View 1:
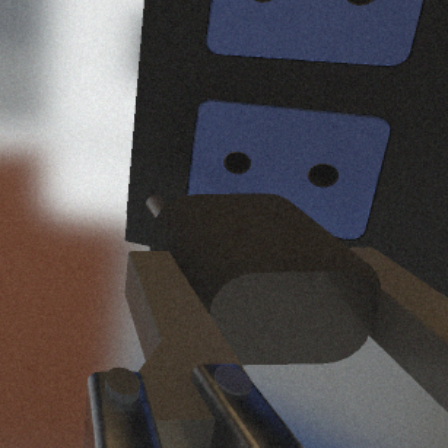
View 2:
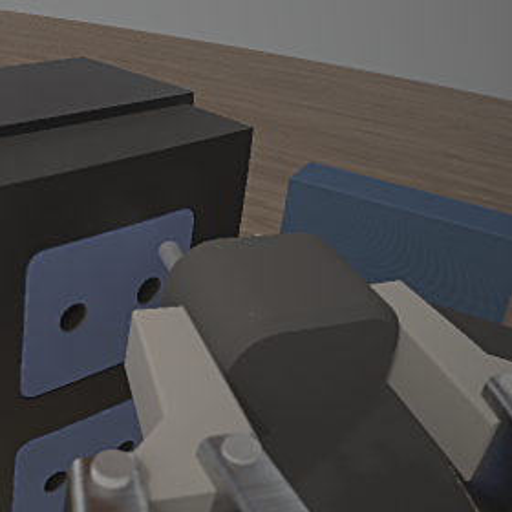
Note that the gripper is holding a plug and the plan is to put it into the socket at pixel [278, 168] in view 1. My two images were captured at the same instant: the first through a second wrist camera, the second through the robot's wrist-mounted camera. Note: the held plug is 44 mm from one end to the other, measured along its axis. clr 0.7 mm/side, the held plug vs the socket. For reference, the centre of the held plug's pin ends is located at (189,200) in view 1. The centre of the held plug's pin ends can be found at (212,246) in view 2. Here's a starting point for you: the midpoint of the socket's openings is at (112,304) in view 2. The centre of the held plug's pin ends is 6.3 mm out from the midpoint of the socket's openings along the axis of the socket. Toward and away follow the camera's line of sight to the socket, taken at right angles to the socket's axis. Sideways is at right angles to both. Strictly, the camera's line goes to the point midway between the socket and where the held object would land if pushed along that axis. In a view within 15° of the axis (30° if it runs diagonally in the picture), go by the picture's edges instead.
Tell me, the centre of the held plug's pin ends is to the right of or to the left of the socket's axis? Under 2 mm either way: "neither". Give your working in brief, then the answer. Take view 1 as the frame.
Tip at (189,200), socket at (278,168)
Gap along the axis ≈ 6.3 mm
Pushed straight in, it lands at (190,190)
Its miss has a component of 89.4 px to the left
Scale that way ≈ 4.21 px/mm
Offset = 89.4 / 4.21 = 21.2 mm
Answer: Left
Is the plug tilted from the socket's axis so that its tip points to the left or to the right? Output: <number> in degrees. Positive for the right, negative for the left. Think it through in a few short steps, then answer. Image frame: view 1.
Tip at (189,200)
30 mm back along its center line: (249,271)
If it were straight, that would be at (183,266)
The difference has a component of 65.7 px to the right
At about 5.27 px/mm, that's 65.7 / 5.27 = 12.5 mm
Its back end leans asin(12.5 / 30) = 25° that way, so its tip points to the left
Answer: -25
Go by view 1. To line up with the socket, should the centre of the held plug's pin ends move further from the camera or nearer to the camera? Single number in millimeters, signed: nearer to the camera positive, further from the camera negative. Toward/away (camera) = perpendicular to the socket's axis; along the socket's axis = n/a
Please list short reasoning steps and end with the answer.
View 1: tip at (189,200), socket at (278,168)
View 2: tip at (212,246), socket at (112,304)
Let g be the gap along the axis, d the offset away from view 1's camera, and s the offset to the right in view 1
s ≈ -21.2 mm
In view 1 it looks 4.8 mm out along the axis: 0.41 g + 0.9 d + 0.16 s = 4.8
In view 2 it looks 9.7 mm out along the axis: 0.77 g - 0.51 d - 0.38 s = 9.7
Solving: g = 6.3 mm, d = 6.2 mm
Answer: 6.2
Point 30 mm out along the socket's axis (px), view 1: (295,229)
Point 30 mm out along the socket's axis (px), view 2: (220,381)
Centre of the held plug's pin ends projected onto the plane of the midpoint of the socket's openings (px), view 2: (190,234)
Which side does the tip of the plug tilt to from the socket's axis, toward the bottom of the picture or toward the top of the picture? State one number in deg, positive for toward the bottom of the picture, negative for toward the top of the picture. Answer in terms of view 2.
-16
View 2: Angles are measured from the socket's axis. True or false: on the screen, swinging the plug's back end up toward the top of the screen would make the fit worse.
False
